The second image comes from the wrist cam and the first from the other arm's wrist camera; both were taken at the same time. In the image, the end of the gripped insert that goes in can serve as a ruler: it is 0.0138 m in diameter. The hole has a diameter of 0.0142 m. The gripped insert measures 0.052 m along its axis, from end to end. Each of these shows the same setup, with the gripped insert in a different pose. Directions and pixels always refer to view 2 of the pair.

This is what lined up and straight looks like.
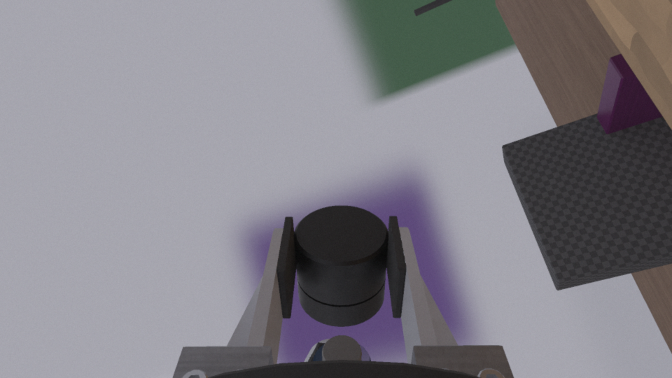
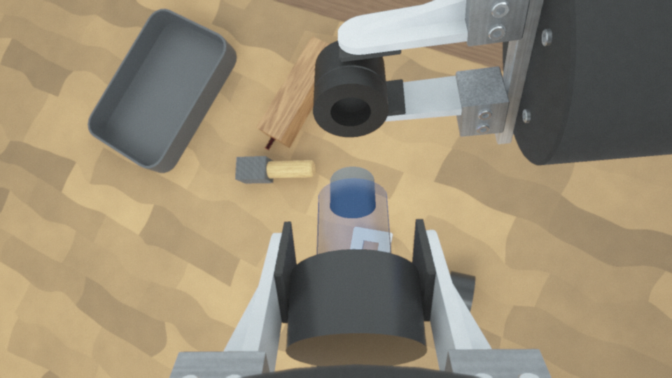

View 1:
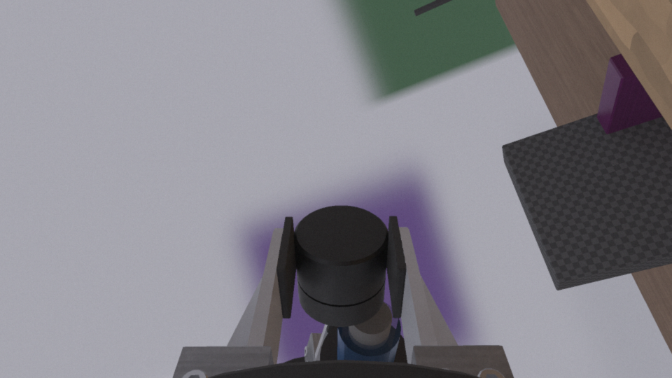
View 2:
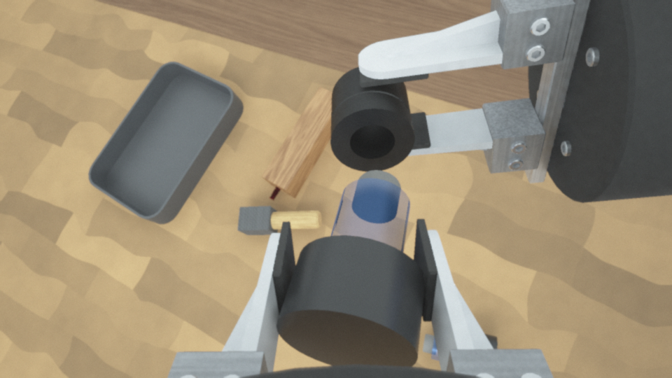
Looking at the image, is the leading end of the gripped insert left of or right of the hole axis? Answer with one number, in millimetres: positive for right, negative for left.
1.2
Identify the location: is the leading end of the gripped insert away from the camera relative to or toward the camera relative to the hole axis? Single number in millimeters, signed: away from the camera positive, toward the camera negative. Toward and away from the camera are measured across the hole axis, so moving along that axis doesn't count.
9.3
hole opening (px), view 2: [372, 142]
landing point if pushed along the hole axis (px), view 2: [377, 163]
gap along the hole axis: 9.7 mm

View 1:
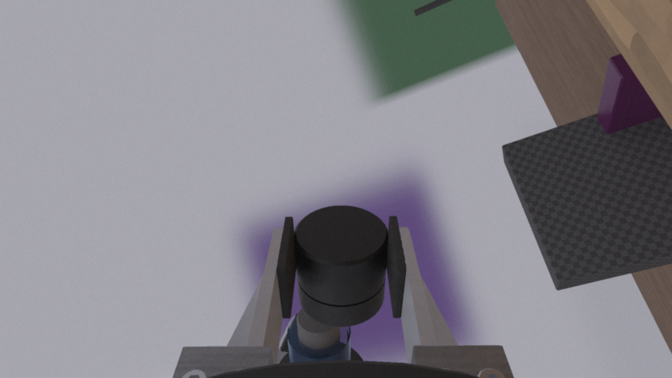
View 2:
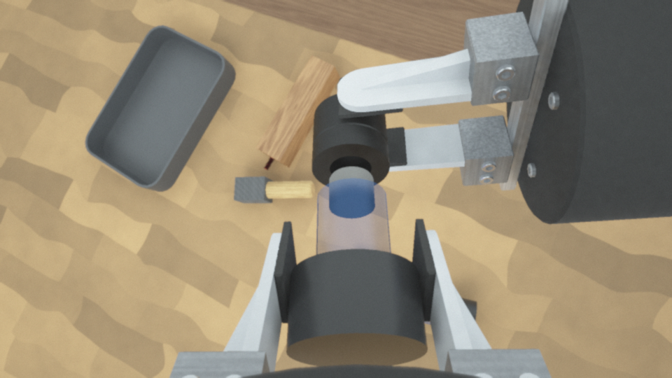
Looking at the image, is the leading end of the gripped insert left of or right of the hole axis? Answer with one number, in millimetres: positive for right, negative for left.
0.1
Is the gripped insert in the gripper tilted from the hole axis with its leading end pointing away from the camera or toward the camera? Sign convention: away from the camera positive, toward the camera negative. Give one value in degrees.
0.1
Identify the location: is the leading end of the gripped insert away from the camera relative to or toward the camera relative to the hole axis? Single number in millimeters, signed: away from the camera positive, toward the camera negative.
-7.5
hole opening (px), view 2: [350, 169]
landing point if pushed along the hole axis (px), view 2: [350, 155]
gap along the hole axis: 9.7 mm

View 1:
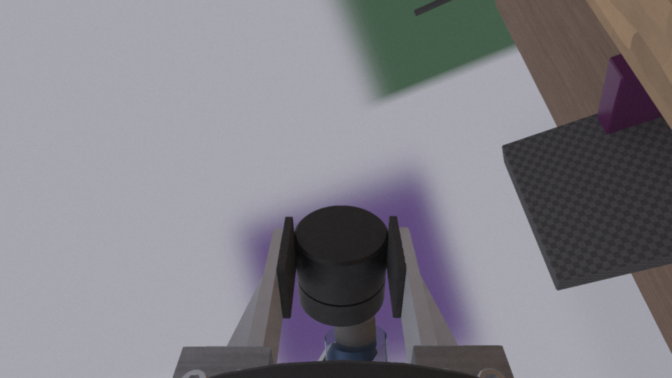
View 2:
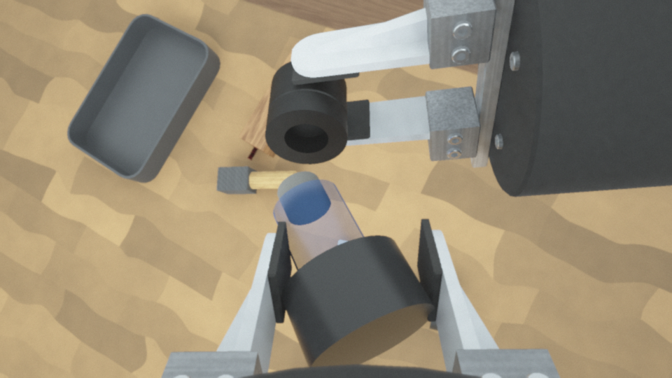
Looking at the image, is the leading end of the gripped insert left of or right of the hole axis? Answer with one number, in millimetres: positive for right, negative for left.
-1.9
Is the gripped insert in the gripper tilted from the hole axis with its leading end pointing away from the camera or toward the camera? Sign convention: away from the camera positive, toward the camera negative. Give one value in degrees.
4.3
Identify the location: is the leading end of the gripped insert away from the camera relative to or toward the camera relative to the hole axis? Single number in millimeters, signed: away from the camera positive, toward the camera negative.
5.1
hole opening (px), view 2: [306, 139]
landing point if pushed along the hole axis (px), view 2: [300, 148]
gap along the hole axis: 14.9 mm

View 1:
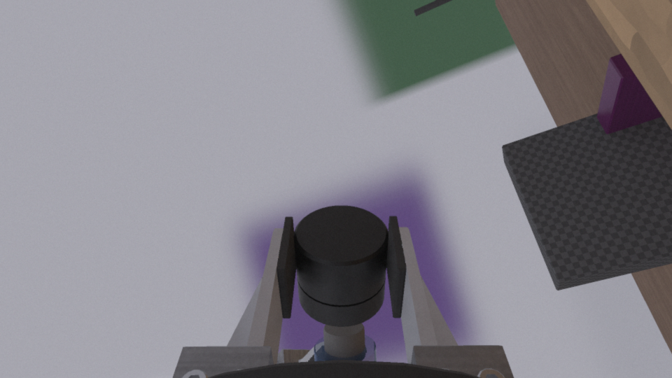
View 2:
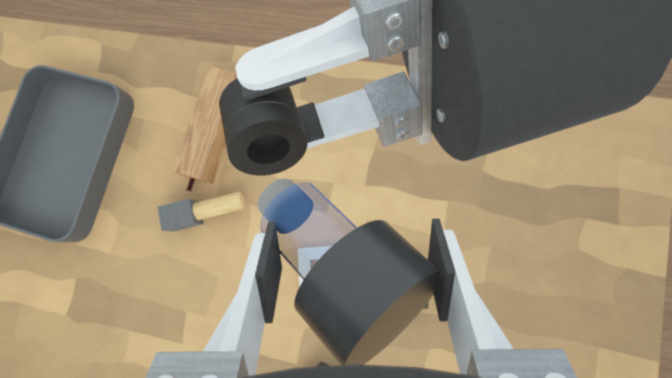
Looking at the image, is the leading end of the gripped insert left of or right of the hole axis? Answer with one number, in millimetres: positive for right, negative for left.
-1.3
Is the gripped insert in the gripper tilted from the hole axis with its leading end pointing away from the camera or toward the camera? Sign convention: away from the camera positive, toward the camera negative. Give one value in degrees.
1.2
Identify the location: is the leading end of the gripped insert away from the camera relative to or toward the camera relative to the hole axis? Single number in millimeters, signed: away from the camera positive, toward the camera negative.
0.9
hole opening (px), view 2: [268, 149]
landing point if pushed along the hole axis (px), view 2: [265, 152]
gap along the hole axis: 18.0 mm

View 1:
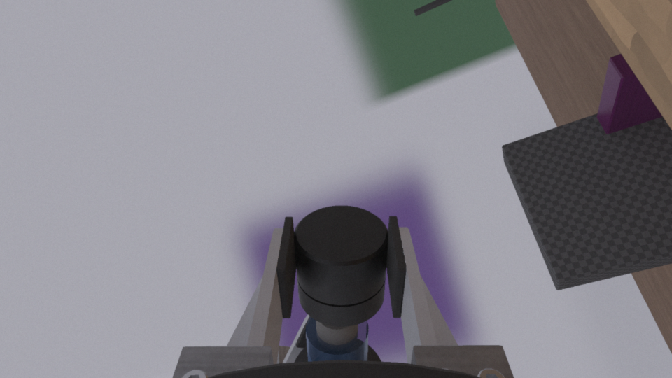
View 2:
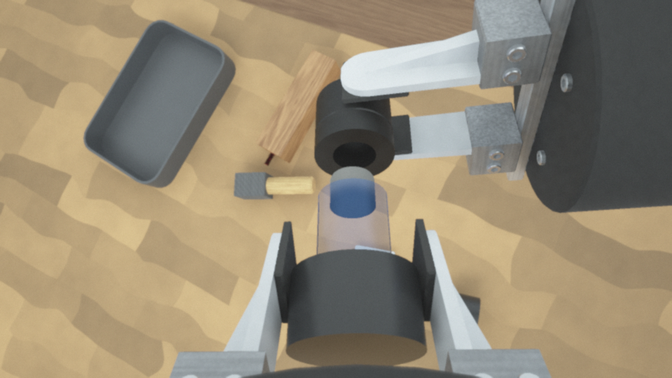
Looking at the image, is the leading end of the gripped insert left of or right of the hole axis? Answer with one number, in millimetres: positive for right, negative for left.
-0.9
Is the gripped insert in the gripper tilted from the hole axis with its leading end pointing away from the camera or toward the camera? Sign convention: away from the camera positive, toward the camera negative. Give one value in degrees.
0.0
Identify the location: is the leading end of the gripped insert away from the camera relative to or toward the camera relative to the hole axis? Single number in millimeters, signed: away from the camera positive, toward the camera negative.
-1.4
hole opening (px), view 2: [354, 156]
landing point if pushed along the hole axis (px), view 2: [351, 153]
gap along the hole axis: 10.3 mm
